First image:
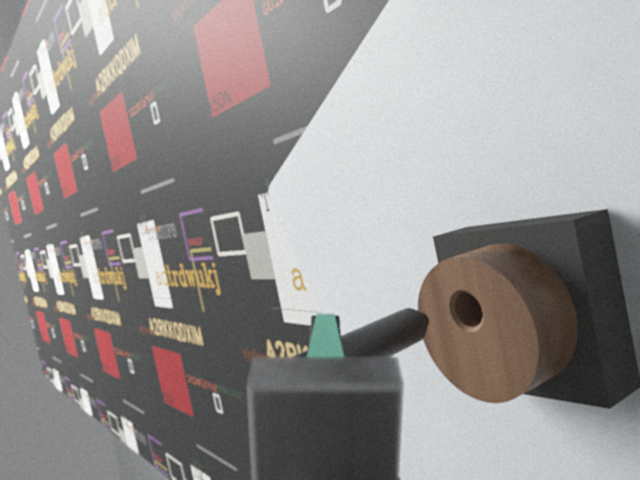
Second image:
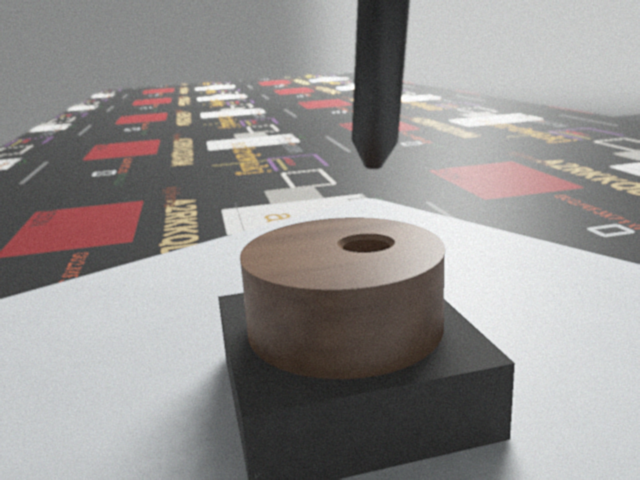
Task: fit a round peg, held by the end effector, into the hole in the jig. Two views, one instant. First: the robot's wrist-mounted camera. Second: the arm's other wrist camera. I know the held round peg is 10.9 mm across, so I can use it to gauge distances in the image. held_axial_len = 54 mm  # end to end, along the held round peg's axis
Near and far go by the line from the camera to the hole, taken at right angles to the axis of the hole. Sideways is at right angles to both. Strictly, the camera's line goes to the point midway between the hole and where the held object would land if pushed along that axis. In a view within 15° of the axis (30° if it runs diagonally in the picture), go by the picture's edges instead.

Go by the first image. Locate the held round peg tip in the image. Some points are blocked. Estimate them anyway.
x=423, y=319
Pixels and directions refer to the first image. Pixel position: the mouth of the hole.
x=465, y=311
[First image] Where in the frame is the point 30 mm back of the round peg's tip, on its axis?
x=362, y=348
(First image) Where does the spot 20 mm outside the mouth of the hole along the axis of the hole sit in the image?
x=422, y=328
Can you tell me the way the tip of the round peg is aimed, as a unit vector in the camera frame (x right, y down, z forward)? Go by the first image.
[0.67, -0.16, 0.72]
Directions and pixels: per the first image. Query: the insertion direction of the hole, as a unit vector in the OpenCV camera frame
[0.80, -0.20, 0.57]
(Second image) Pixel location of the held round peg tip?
x=373, y=165
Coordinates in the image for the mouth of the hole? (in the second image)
x=366, y=242
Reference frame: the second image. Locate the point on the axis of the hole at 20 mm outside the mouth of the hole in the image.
x=363, y=161
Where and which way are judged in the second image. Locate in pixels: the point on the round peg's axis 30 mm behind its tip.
x=381, y=33
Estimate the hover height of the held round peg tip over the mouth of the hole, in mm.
19 mm
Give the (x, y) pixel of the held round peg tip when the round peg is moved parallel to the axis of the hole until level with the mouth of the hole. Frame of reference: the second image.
x=375, y=240
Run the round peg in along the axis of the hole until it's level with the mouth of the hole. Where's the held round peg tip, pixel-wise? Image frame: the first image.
x=463, y=303
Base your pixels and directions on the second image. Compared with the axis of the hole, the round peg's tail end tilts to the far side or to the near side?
near side
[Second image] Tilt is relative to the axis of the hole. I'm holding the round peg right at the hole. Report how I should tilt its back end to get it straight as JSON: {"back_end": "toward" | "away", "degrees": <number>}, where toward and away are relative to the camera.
{"back_end": "away", "degrees": 11}
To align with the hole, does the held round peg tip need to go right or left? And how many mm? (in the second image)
left, 2 mm
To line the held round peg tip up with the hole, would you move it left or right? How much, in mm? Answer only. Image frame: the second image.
left, 2 mm
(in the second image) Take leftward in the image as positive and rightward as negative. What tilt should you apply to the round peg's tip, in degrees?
-5°
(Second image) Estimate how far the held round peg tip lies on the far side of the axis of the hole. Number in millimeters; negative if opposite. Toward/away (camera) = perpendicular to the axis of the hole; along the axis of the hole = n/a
1
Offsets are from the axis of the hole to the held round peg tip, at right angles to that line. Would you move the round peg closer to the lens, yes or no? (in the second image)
Yes
